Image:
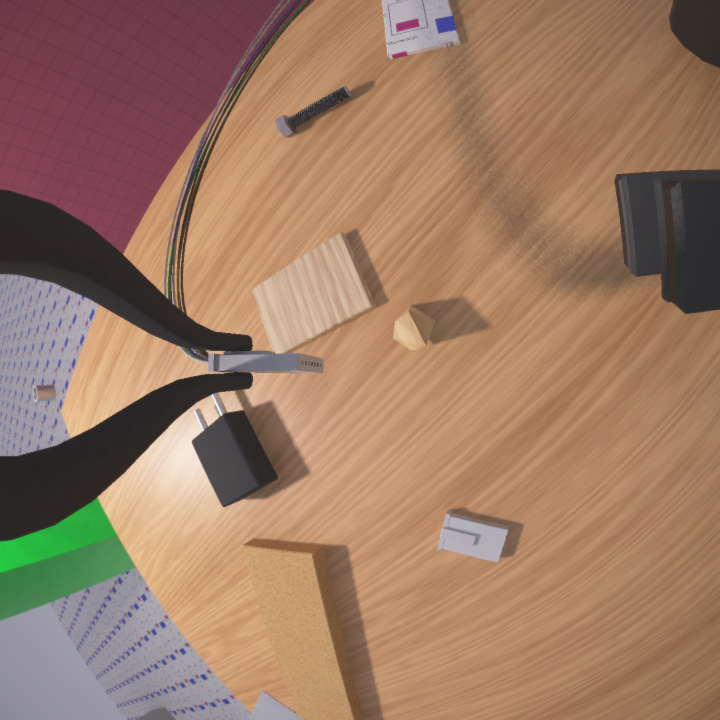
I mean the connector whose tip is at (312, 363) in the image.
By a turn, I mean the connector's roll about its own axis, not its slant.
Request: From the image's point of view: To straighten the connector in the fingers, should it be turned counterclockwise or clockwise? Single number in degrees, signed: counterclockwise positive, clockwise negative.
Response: 4
